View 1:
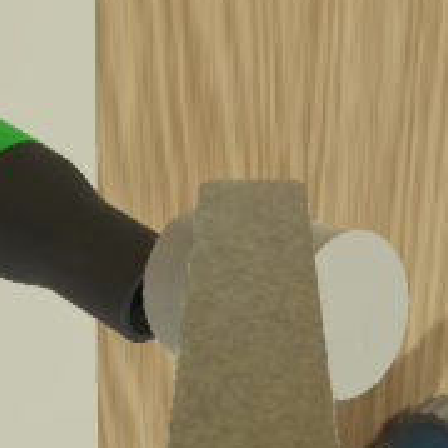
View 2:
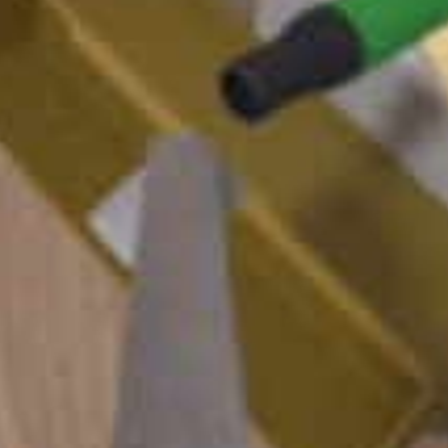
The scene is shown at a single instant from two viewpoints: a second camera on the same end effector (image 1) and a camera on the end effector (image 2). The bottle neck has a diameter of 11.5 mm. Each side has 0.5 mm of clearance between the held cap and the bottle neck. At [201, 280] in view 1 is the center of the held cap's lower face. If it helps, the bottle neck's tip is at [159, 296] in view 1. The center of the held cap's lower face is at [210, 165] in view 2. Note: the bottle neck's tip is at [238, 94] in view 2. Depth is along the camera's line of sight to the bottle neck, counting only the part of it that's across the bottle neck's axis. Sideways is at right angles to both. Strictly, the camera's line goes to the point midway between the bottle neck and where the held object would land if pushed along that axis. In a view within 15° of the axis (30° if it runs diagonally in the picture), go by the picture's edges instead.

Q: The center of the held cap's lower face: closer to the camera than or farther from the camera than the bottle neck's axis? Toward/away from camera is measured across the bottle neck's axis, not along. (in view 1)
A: closer

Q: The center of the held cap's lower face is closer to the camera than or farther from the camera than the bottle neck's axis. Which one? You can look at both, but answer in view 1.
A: closer

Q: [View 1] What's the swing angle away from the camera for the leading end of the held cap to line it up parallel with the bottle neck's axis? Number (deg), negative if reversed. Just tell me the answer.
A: -17

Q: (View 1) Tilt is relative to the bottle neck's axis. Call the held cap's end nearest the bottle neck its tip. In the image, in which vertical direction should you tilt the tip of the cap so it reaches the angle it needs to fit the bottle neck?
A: Up

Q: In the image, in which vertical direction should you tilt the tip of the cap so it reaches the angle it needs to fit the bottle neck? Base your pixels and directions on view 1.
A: Up

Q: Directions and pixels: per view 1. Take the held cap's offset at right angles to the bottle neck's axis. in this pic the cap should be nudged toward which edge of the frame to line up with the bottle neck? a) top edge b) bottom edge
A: b
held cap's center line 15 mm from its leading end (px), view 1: [306, 304]
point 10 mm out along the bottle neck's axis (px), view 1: [228, 338]
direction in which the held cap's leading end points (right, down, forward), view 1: [-0.69, -0.09, 0.72]
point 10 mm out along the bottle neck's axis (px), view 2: [195, 118]
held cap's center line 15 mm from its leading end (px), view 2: [148, 226]
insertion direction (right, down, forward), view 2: [0.75, -0.39, 0.54]
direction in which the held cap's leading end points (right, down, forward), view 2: [0.69, -0.66, 0.30]
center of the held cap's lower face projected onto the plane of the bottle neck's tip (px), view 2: [247, 143]
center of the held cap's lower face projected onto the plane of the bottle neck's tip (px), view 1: [139, 243]

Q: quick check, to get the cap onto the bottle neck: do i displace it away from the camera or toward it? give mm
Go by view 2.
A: toward the camera, 4.8 mm

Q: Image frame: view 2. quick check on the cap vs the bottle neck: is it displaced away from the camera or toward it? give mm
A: away from the camera, 4.8 mm

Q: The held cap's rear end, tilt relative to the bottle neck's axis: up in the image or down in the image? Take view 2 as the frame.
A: down

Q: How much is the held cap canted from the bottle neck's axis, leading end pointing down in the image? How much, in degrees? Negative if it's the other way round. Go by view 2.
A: -14
